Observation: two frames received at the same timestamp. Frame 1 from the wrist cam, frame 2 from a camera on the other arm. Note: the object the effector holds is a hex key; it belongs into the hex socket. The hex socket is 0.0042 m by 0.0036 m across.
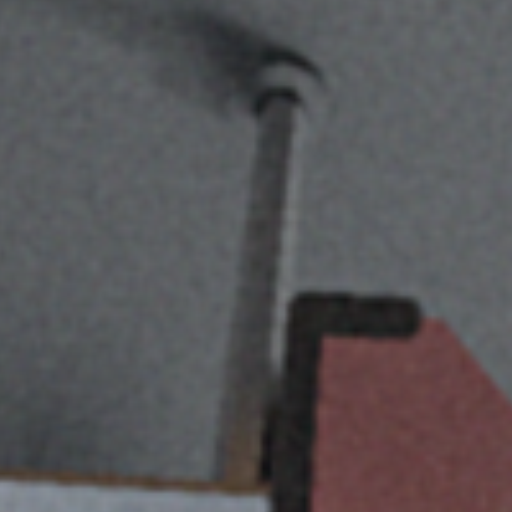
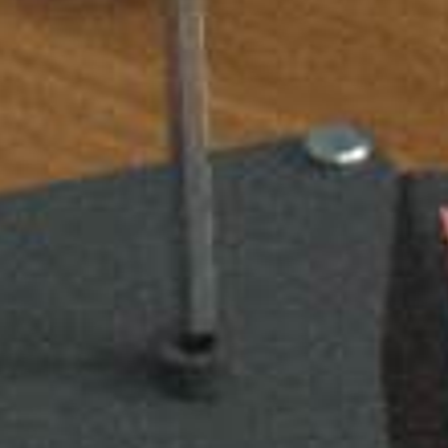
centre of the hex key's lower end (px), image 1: (283, 117)
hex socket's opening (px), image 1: (279, 111)
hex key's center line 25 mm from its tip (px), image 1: (270, 234)
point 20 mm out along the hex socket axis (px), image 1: (294, 201)
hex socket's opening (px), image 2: (194, 341)
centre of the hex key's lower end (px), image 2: (196, 324)
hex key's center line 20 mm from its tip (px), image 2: (187, 136)
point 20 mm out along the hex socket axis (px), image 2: (203, 150)
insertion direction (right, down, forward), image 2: [0.00, 0.81, 0.58]
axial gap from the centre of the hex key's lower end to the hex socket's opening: 1.8 mm
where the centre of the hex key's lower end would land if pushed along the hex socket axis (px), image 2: (195, 340)
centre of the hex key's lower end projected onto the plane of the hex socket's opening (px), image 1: (282, 110)
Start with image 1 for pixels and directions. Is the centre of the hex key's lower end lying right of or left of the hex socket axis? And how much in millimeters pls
0.2 mm right
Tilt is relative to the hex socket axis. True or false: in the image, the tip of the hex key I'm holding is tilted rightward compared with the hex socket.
True
